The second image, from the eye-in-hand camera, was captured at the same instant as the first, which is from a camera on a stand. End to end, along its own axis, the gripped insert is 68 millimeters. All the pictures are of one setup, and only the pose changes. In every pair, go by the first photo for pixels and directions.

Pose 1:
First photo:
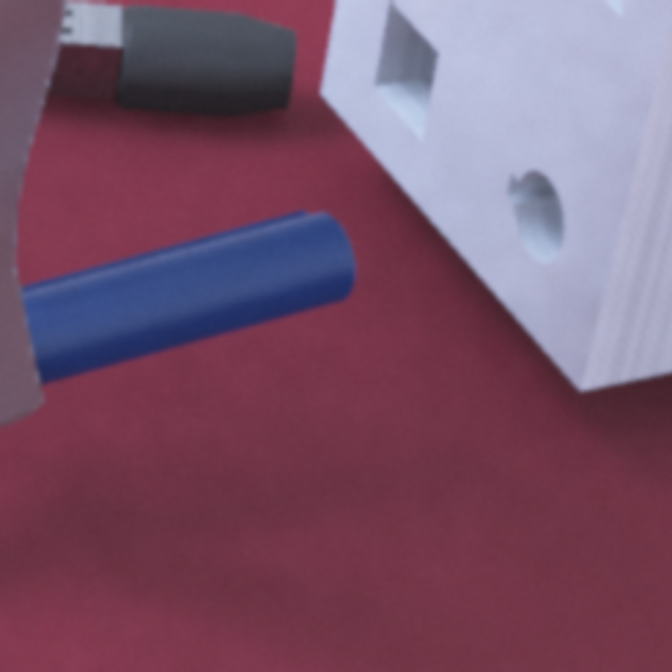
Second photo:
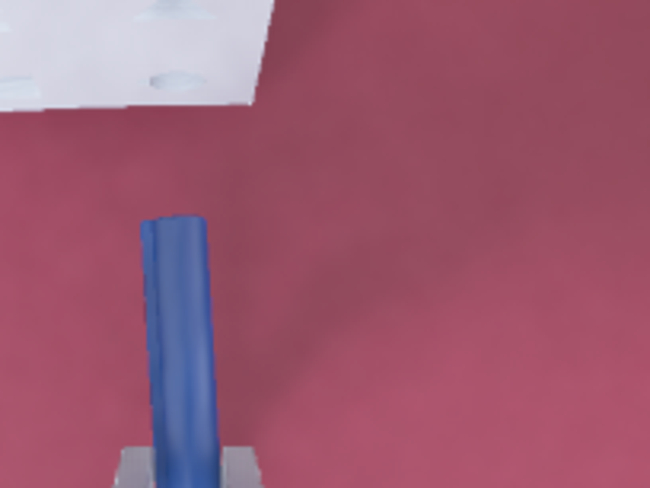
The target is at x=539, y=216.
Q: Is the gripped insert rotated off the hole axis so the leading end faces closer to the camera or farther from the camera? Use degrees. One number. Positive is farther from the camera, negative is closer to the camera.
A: 0
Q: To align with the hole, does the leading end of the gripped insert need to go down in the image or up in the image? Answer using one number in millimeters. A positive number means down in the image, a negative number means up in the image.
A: 0
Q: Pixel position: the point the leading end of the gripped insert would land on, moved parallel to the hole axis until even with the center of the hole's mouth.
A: x=538, y=216

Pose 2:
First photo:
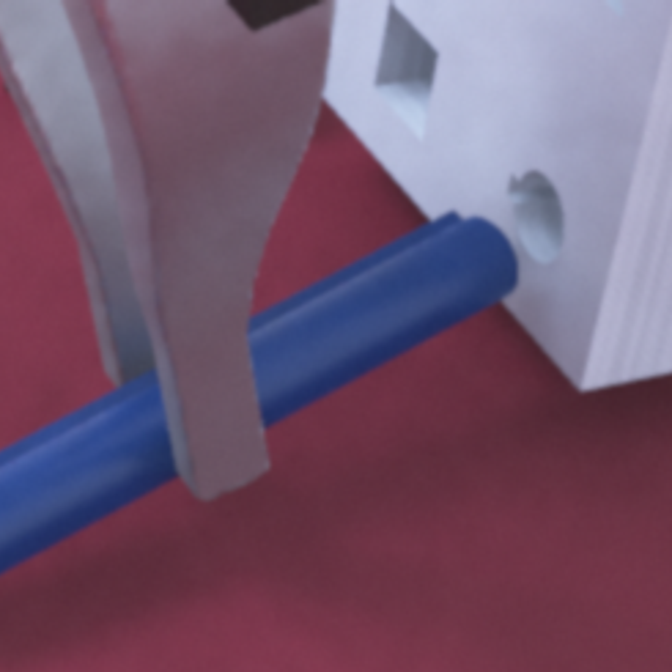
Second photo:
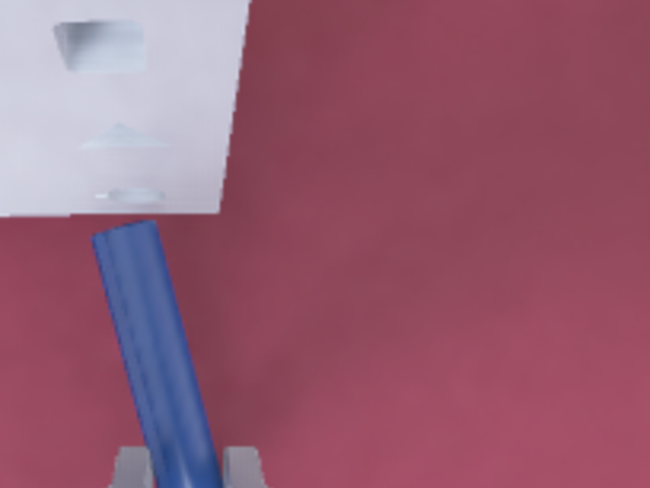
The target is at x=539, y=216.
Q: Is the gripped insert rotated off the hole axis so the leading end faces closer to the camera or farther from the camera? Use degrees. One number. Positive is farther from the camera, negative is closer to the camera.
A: 7
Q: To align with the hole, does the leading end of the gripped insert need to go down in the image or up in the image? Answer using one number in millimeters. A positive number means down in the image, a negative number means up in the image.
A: -3
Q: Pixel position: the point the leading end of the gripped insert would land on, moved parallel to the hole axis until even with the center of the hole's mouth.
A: x=522, y=249

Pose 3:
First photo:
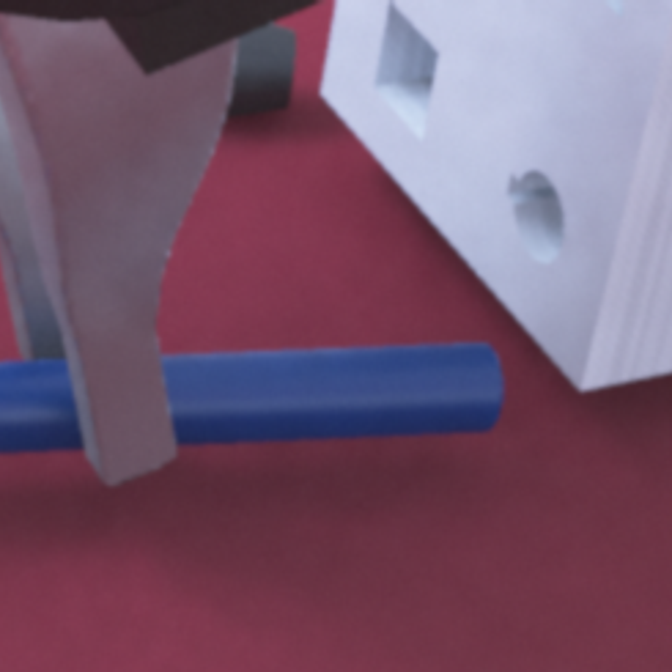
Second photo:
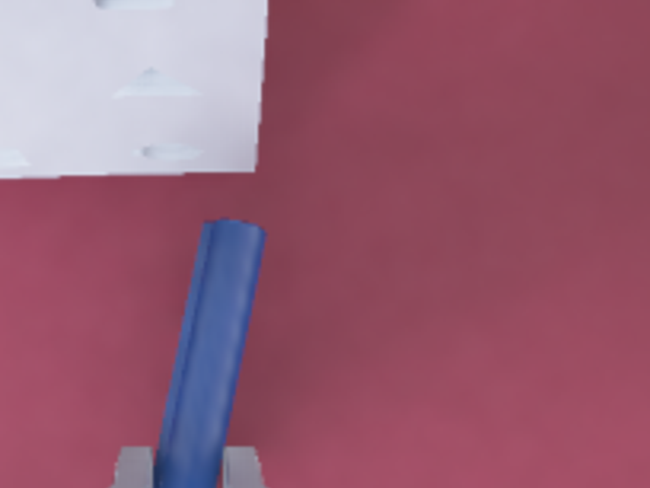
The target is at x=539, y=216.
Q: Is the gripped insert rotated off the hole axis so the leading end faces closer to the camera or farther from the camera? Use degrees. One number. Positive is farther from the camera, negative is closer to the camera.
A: -7
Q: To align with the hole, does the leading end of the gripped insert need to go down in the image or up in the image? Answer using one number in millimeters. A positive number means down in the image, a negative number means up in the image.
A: -15
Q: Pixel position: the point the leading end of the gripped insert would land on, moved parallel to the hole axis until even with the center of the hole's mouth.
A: x=569, y=370

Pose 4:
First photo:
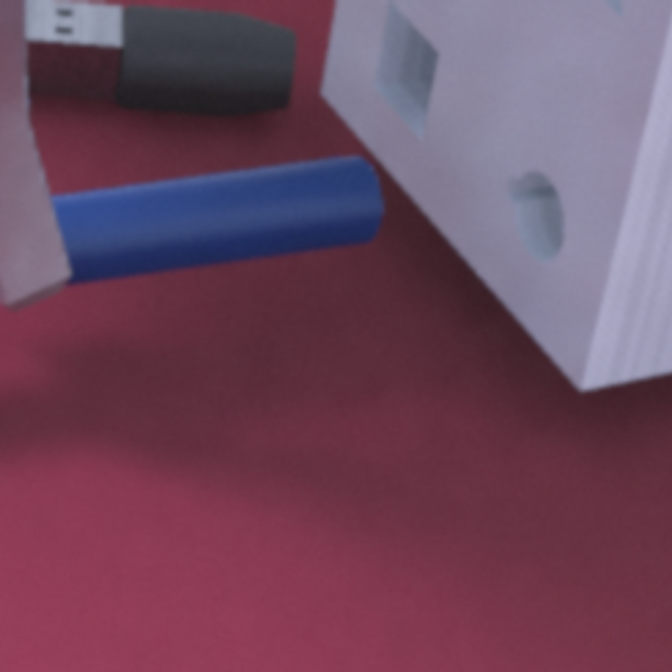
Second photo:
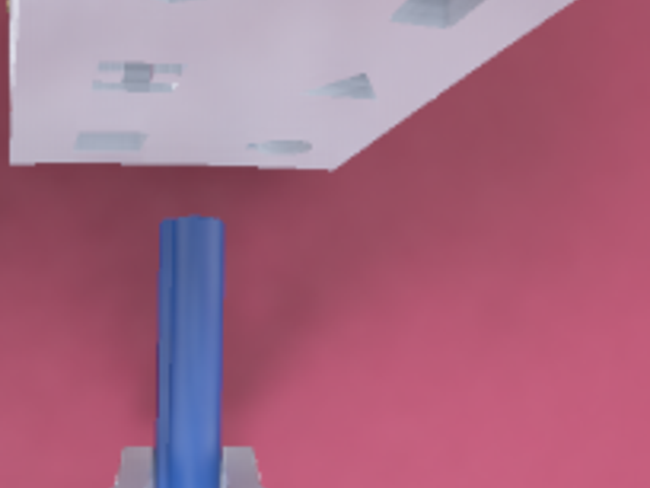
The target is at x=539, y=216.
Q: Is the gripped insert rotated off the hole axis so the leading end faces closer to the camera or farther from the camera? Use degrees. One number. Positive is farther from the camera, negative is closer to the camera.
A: -2
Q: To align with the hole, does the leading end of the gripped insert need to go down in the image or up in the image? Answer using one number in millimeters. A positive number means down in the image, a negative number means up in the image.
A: 5
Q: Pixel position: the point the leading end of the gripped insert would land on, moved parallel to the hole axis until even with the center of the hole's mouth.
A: x=464, y=180
